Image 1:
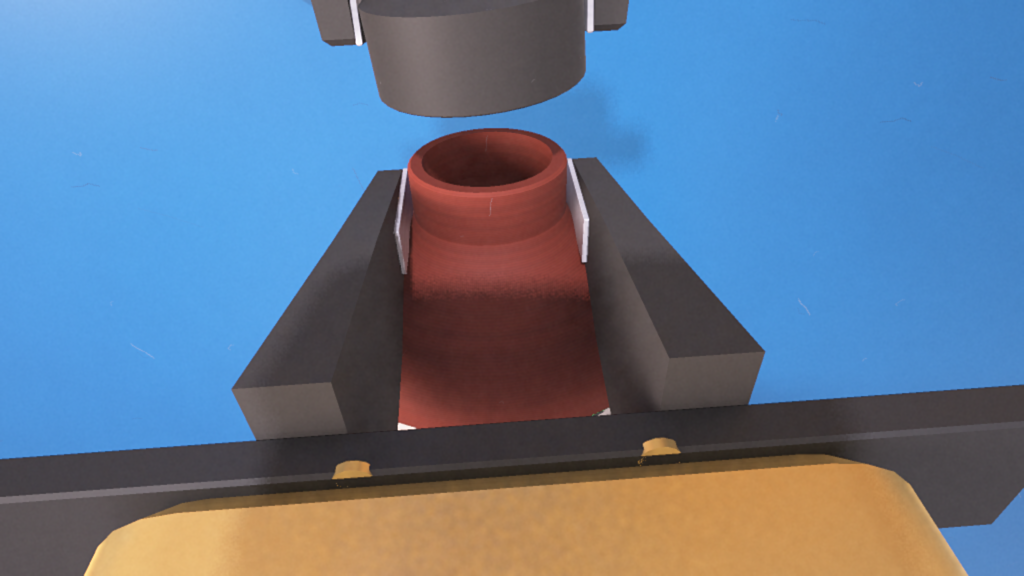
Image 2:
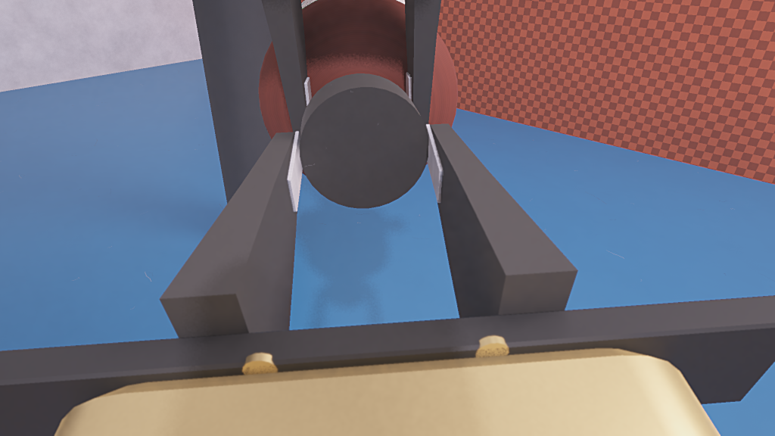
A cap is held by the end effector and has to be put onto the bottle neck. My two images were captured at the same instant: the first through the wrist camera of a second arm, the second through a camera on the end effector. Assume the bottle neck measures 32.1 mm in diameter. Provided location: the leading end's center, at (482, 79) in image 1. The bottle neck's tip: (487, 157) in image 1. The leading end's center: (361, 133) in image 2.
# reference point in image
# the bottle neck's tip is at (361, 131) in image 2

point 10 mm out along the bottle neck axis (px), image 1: (483, 108)
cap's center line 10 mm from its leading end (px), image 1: (474, 19)
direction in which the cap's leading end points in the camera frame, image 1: [0.10, 0.80, 0.59]
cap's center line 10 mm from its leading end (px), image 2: (363, 145)
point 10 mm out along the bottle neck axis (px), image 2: (361, 142)
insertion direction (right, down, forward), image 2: [-0.07, -0.51, 0.86]
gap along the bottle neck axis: 17.4 mm
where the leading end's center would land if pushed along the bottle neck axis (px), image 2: (360, 115)
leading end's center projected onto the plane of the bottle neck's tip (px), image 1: (488, 169)
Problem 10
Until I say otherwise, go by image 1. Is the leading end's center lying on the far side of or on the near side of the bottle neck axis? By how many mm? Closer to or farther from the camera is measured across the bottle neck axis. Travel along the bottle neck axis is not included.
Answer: 5.9 mm to the near side
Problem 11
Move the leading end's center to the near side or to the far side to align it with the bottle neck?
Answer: far side
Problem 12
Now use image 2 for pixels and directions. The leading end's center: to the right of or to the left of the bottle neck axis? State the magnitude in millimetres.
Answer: 0.1 mm left
